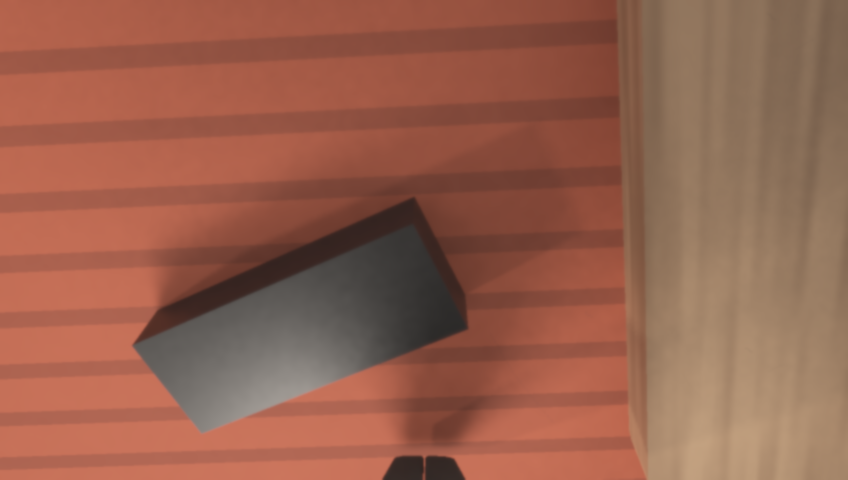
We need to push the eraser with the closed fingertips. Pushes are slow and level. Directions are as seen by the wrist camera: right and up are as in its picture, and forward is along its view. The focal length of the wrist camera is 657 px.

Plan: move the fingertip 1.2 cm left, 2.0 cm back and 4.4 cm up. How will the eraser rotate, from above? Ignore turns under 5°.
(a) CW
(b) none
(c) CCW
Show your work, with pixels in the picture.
The push goes from (424, 464) to (358, 268).
In the picture, it goes mostly up.
The center of mass is at (304, 319). Projected to the push's height, it's at (306, 313).
The push's line passes right of the center of mass.
Pushing up, right of the center of mass, turns it counterclockwise.
Answer: c
